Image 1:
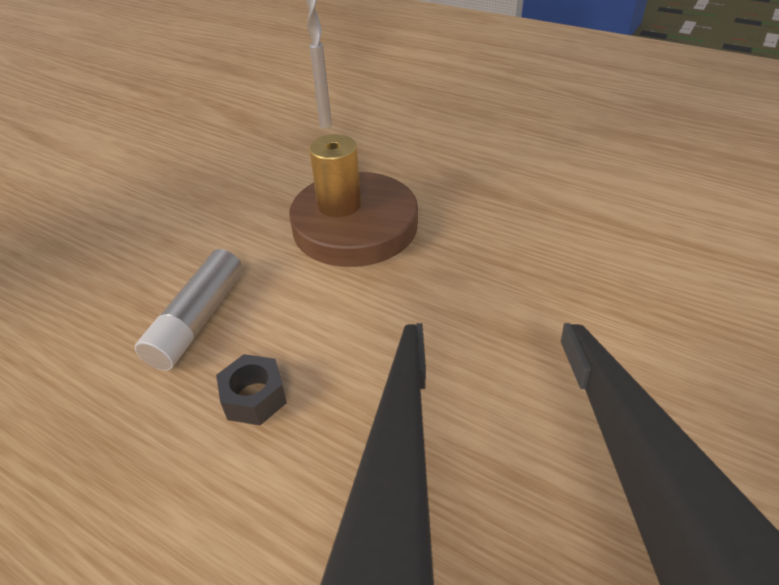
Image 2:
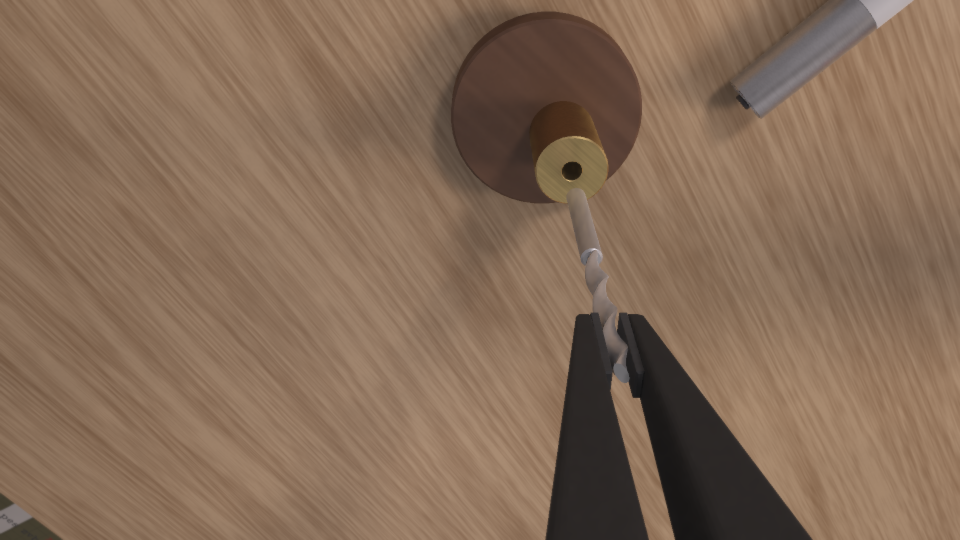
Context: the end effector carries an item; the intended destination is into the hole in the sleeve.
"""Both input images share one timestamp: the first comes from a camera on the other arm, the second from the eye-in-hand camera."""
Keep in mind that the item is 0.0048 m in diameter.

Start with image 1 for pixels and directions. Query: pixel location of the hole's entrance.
[332, 145]
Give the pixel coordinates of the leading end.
[326, 126]
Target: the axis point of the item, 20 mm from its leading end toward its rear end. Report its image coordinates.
[320, 76]
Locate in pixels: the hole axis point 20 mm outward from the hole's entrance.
[327, 97]
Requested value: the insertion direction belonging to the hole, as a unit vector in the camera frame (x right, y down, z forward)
[0.03, 0.72, 0.69]
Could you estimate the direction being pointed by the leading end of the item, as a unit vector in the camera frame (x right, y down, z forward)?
[0.03, 0.72, 0.69]
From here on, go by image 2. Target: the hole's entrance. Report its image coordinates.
[571, 171]
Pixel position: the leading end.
[575, 195]
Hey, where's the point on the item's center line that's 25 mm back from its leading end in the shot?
[588, 243]
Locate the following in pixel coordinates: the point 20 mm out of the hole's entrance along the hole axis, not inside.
[581, 205]
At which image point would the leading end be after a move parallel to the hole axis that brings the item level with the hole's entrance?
[572, 185]
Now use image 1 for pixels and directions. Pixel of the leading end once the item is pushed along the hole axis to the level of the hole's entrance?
[327, 141]
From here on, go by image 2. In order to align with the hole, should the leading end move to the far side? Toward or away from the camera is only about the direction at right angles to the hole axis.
no
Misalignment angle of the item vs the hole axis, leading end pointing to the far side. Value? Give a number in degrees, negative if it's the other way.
0
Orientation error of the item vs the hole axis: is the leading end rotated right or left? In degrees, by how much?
0°
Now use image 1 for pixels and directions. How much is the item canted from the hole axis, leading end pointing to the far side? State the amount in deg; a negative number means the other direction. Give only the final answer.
0
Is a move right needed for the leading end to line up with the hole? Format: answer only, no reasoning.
yes
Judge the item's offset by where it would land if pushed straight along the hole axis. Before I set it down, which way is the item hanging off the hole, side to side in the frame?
Left
